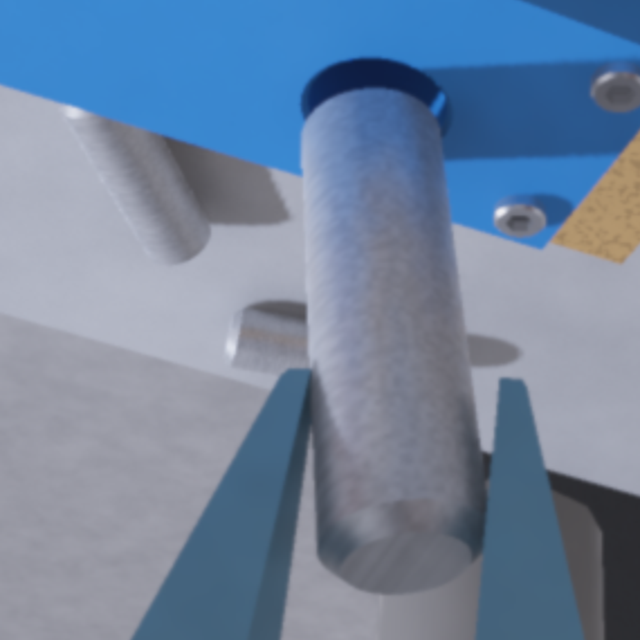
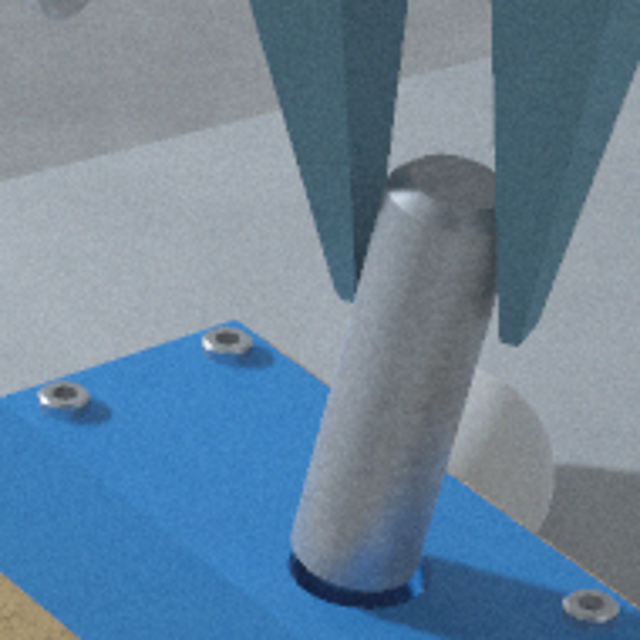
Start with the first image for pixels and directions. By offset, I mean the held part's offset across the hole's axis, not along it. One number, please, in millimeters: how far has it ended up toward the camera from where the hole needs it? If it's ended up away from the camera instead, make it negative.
-1.3 mm

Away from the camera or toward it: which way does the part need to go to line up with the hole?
toward

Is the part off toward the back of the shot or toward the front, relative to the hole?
Toward the back

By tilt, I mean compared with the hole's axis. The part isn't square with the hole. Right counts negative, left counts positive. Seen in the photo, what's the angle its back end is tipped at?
-8.3°

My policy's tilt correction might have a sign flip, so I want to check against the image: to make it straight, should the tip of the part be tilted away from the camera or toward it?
The tip should be tilted toward the camera.
